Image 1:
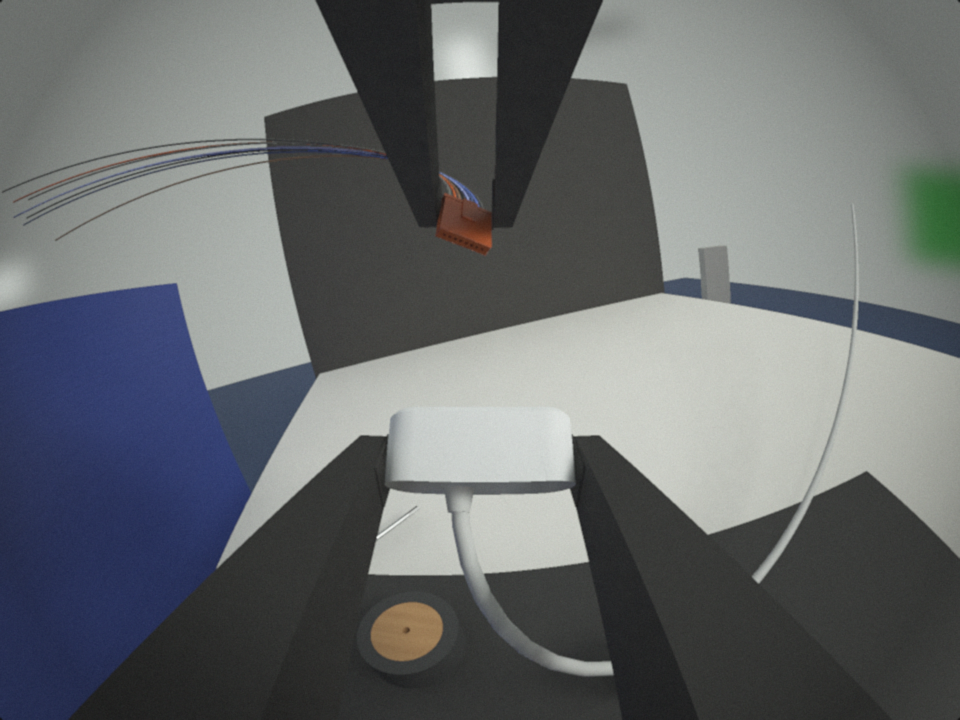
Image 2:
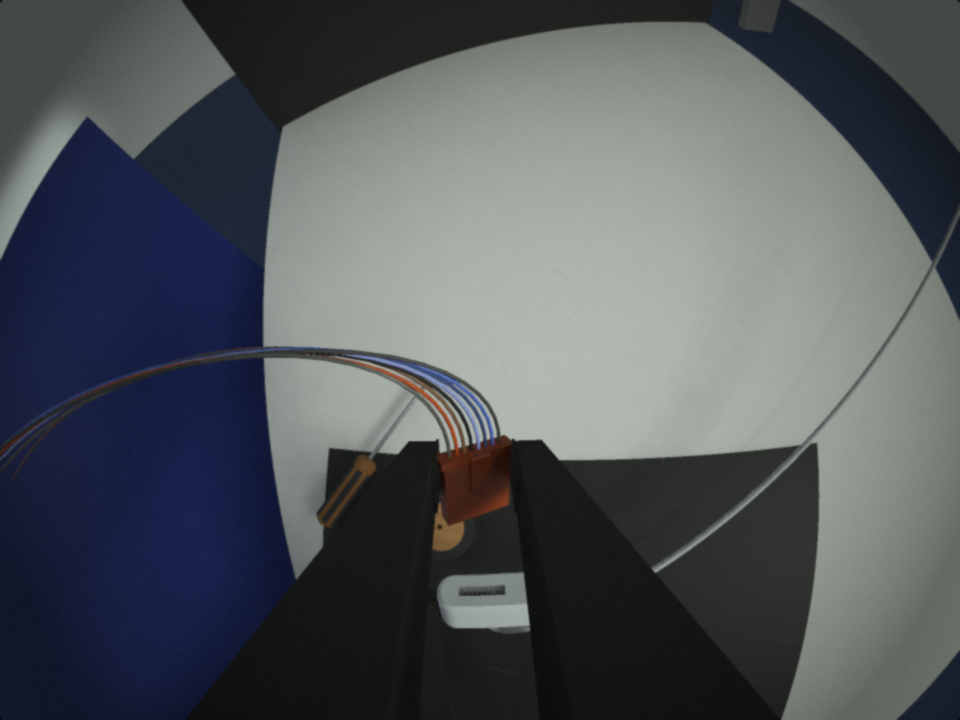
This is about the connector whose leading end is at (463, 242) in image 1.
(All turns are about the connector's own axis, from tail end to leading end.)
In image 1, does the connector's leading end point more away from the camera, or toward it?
Toward
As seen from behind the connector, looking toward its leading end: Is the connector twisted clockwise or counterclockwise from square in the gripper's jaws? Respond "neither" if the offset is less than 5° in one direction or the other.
Counterclockwise
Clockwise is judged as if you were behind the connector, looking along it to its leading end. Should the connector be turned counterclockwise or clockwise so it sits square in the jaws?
Clockwise
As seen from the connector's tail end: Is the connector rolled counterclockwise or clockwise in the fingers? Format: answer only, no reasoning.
Counterclockwise
